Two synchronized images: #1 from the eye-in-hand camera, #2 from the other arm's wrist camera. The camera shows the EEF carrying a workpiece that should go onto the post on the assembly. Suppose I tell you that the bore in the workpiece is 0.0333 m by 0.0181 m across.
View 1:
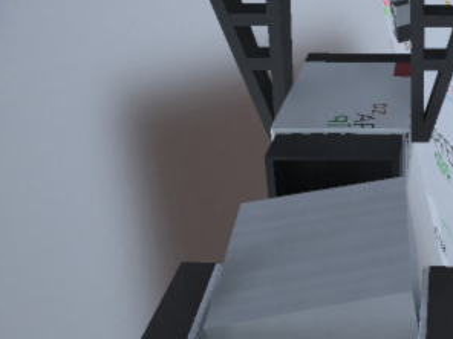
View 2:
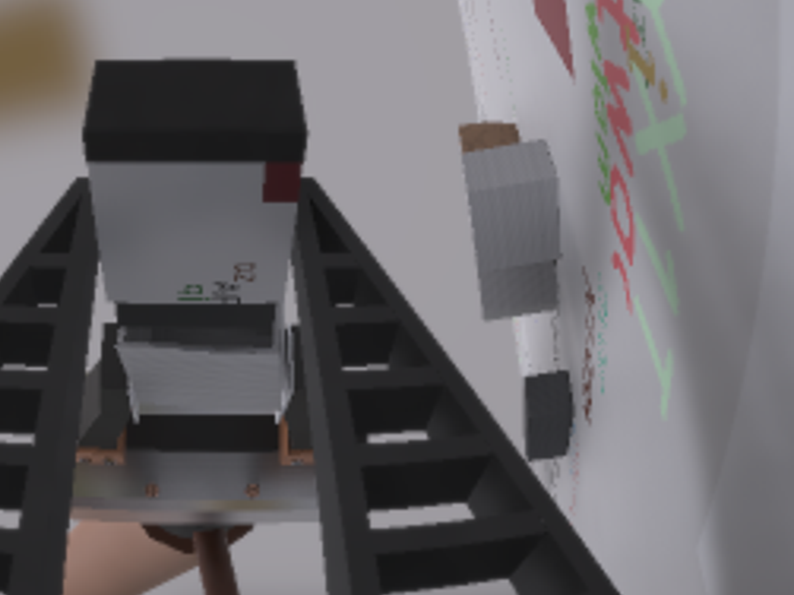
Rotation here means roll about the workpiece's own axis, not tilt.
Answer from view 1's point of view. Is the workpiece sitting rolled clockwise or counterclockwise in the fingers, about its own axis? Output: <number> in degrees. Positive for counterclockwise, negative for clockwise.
6.6
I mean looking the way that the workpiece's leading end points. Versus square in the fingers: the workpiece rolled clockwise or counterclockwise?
counterclockwise
